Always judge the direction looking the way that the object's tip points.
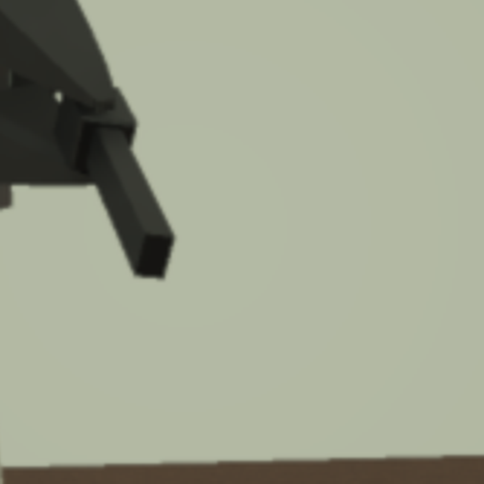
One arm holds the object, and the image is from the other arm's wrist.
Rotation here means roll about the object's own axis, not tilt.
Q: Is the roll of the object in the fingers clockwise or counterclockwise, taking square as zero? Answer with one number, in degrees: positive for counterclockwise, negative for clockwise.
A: 11
